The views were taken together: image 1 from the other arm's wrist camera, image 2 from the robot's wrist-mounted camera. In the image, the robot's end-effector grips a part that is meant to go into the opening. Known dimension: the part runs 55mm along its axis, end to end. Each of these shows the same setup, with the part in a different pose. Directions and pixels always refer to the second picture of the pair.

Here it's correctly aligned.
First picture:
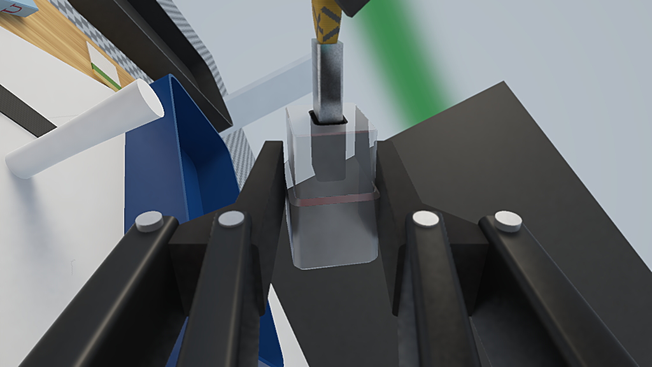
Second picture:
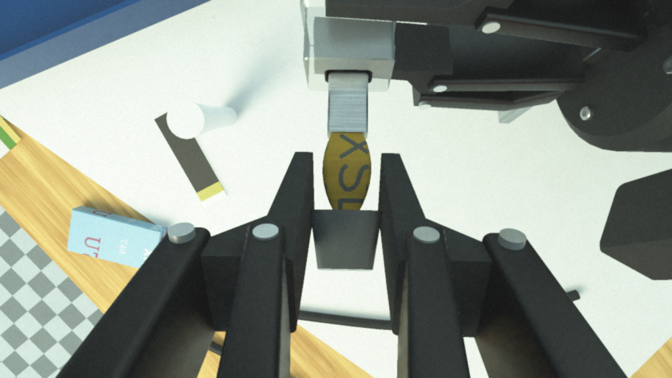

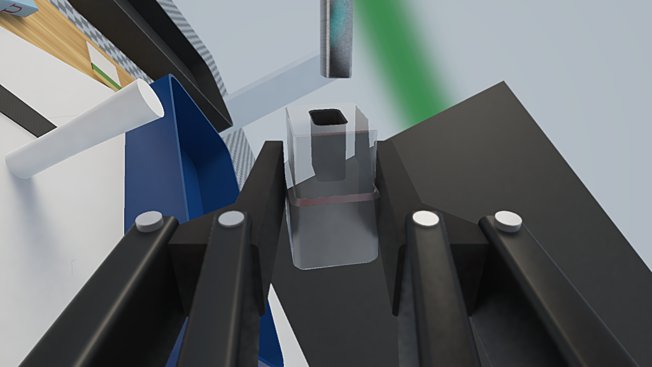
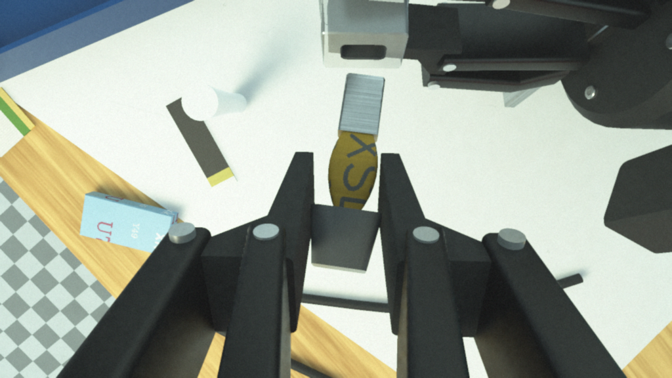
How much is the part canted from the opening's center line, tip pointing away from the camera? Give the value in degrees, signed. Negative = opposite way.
2
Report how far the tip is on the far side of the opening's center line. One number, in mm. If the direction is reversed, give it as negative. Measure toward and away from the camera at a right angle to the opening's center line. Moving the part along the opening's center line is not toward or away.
-1.8
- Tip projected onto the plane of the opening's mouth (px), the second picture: (365, 49)
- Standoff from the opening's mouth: 9.9 mm

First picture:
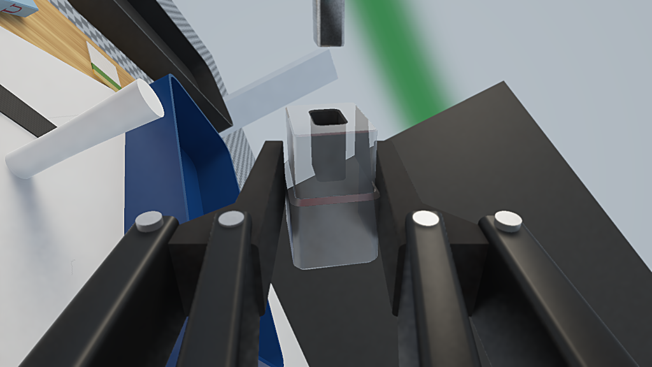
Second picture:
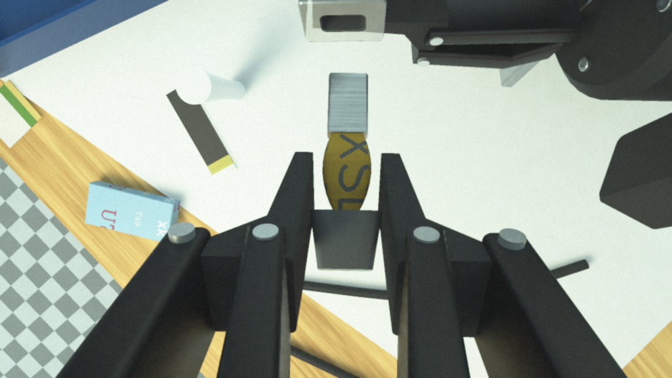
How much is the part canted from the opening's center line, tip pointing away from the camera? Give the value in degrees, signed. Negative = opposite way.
0
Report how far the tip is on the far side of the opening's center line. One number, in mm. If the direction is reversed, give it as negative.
-0.1
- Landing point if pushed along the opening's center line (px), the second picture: (349, 23)
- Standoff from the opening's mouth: 17.6 mm

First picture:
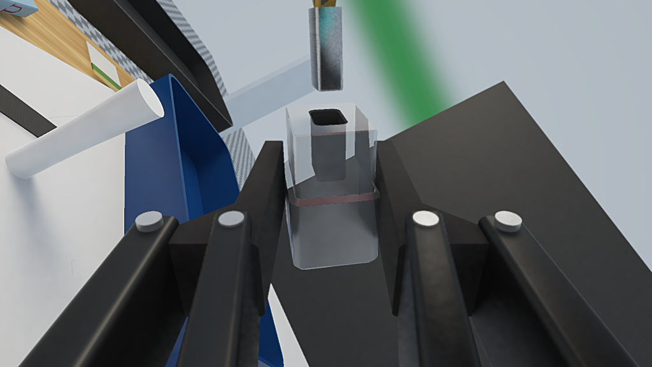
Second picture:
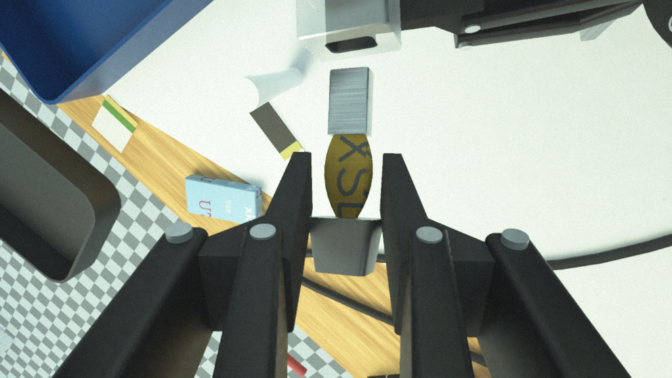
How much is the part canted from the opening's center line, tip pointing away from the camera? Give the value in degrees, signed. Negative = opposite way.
-2
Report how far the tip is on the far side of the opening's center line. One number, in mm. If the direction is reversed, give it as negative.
0.1
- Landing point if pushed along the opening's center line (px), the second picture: (350, 45)
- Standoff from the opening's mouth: 7.1 mm

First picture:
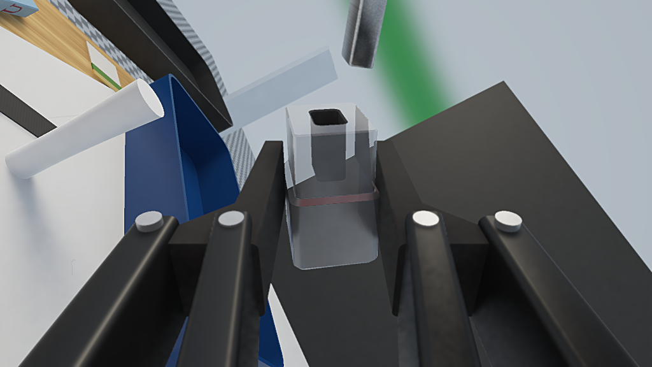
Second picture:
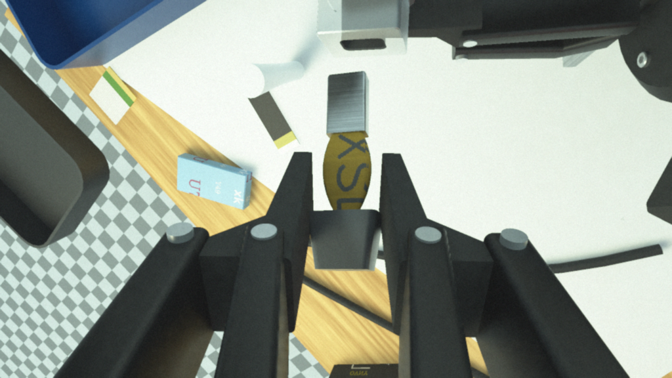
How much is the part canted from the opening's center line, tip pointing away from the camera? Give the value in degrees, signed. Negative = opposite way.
10
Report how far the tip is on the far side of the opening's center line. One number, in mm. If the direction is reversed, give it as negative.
-6.9
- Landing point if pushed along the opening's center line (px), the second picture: (351, 34)
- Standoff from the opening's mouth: 12.7 mm
